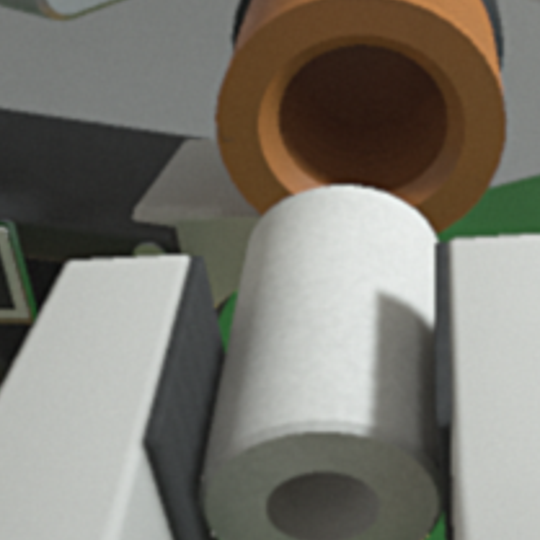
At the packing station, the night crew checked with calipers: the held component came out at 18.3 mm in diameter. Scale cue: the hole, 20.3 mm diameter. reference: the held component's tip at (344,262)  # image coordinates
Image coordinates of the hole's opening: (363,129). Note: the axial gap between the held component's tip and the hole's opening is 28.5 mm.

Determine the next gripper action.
Tilt the held component's tail end 8 degrees closer to the camera, pivoting on its leading end. Shift the held component 0.8 mm right. Then push it straight in.
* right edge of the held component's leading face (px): (439,268)
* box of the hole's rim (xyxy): [276, 51, 448, 203]
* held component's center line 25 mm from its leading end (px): (325,477)
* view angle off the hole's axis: 27 degrees
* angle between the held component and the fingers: 0 degrees
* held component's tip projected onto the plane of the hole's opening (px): (356,129)
